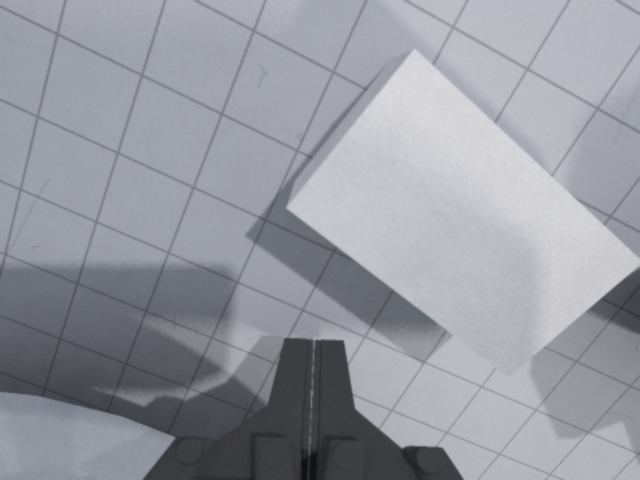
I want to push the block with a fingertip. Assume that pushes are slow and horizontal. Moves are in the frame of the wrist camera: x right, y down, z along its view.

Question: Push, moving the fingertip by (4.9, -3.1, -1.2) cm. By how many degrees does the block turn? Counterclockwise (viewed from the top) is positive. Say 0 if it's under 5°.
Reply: 49
